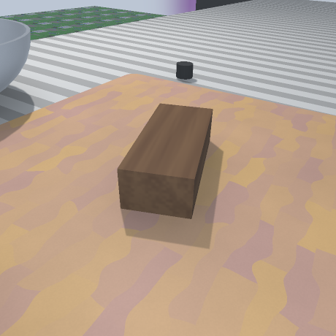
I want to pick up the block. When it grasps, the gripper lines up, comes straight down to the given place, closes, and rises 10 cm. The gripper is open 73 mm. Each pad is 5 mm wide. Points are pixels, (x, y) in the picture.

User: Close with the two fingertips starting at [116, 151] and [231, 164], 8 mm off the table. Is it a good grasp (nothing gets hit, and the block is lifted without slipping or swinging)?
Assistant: Yes
